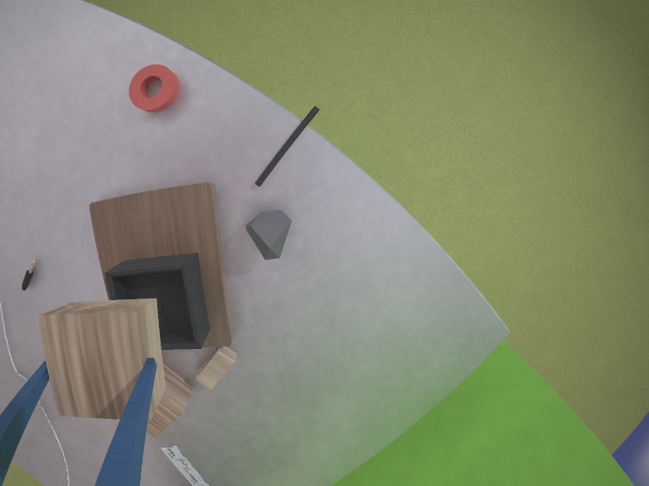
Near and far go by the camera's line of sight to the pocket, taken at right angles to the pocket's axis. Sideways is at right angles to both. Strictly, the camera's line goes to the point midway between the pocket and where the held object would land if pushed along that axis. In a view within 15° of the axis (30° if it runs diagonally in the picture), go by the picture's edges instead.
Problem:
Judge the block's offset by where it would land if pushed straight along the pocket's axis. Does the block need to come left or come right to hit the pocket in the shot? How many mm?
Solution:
Right, 2.5 mm
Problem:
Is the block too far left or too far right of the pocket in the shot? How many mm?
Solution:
Left, 2.5 mm
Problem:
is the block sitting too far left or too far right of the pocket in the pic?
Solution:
too far left
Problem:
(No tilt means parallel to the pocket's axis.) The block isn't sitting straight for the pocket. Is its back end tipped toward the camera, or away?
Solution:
Toward
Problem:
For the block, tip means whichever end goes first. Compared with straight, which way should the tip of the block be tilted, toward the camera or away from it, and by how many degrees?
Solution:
Toward the camera, 15°
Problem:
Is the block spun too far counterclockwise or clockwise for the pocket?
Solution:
Clockwise
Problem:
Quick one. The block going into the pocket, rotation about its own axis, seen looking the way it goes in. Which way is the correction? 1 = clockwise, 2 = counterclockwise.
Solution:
2
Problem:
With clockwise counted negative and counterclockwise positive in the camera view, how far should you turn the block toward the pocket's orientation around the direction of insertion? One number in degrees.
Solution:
+4°
